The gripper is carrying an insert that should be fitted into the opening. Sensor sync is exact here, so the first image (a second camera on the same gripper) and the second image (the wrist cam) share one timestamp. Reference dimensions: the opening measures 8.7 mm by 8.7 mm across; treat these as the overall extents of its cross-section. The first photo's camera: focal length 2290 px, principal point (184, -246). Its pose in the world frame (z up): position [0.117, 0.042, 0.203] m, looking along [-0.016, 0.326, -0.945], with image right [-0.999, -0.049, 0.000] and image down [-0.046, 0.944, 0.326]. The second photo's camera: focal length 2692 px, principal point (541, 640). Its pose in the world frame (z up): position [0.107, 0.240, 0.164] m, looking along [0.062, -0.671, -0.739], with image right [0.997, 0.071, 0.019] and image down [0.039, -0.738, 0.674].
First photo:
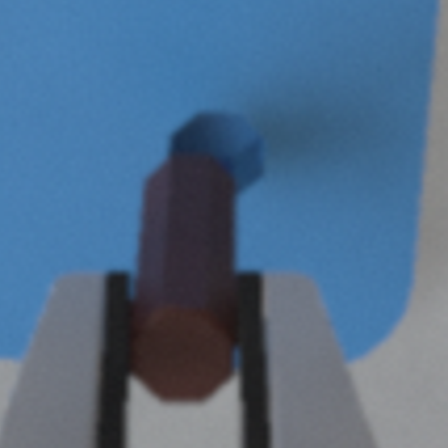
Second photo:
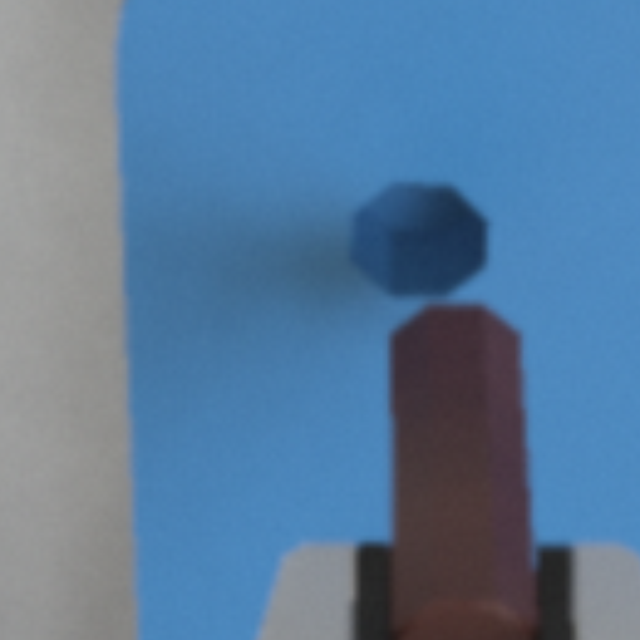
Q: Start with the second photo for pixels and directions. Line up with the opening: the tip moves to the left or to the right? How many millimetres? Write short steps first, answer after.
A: Tip at (455, 350), opening at (419, 241)
Gap along the axis ≈ 9.5 mm
Pushed straight in, it lands at (455, 261)
Its miss has a component of 37.0 px to the right
Scale that way ≈ 15.66 px/mm
Offset = 37.0 / 15.66 = 2.4 mm
Final answer: left, 2.4 mm
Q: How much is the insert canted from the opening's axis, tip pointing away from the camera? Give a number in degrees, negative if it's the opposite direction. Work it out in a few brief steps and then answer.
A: If it were straight, the insert would be seen about 36° from end-on
It's seen about 39° from end-on
Its tail end leans 39 - 36 = 3° further from the camera, so its tip points nearer to the camera
Final answer: -3
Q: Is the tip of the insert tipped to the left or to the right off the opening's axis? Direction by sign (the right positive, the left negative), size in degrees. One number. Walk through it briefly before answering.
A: Tip at (455, 350)
20 mm back along its center line: (462, 576)
If it were straight, that would be at (453, 562)
The difference has a component of 9.7 px to the right
At about 17.82 px/mm, that's 9.7 / 17.82 = 0.5 mm
Its tail end leans asin(0.5 / 20) = 1° that way, so its tip points to the left
Final answer: -1
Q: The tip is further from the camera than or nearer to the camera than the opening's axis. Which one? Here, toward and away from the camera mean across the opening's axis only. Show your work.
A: The second photo: tip at (455, 350), opening at (419, 241)
The first photo: tip at (190, 195), opening at (216, 156)
Let g be the gap along the axis, d the offset away from the second photo's camera, and s the offset to the right in the second photo
s ≈ 2.4 mm
In the second photo it looks 6.5 mm out along the axis: 0.56 g + 0.83 d - 0.01 s = 6.5
In the first photo it looks 3.2 mm out along the axis: 0.48 g - 0.87 d - 0.04 s = 3.2
Solving: g = 9.5 mm, d = 1.5 mm
Final answer: further
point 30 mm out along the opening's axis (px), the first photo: (221, 346)
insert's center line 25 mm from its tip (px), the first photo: (183, 348)
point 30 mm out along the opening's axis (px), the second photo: (411, 546)
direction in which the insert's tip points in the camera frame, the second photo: [-0.04, -0.71, 0.70]
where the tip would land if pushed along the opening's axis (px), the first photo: (190, 141)
